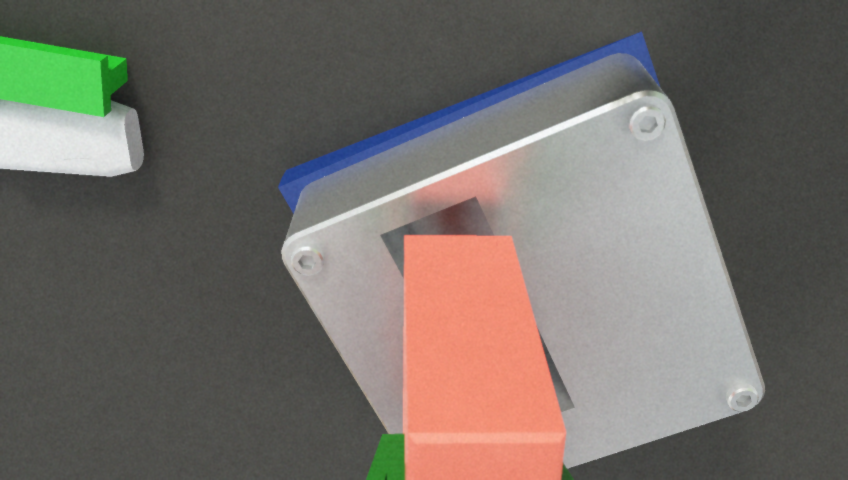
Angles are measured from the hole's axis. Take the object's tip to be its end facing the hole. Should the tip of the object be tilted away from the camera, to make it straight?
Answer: No

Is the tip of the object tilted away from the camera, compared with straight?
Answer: Yes

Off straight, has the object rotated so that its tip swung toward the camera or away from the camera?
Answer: Away from the camera

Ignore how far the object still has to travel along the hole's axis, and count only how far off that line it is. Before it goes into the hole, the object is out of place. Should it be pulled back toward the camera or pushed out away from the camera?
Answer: Pulled back

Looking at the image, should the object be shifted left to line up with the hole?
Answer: No

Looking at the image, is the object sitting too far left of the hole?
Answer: Yes

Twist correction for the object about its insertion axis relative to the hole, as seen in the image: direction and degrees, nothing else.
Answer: counterclockwise 26°

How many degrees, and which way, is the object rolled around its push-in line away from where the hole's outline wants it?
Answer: 26° clockwise.

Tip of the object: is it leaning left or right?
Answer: Left.

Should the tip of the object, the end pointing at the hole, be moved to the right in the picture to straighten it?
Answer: Yes
